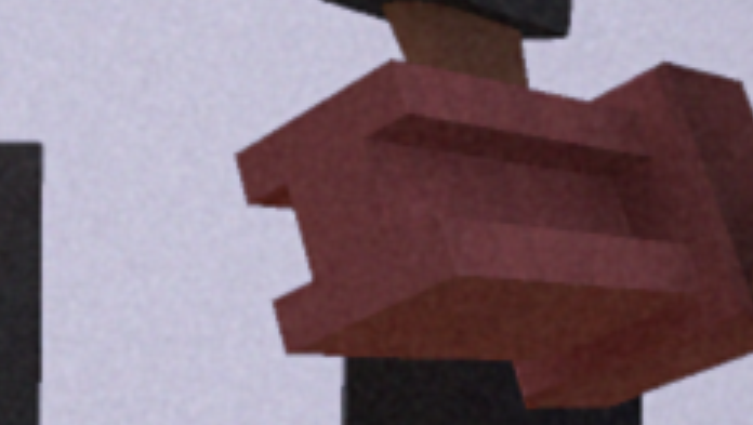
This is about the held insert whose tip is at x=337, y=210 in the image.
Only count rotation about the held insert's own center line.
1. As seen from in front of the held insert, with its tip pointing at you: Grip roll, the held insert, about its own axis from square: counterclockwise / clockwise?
Counterclockwise
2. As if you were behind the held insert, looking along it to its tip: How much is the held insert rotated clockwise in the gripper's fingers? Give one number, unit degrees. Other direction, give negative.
26
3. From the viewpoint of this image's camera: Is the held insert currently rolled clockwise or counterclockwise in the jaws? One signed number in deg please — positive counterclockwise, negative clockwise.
26
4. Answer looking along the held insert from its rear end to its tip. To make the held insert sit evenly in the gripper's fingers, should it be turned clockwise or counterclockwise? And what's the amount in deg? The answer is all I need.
26° counterclockwise
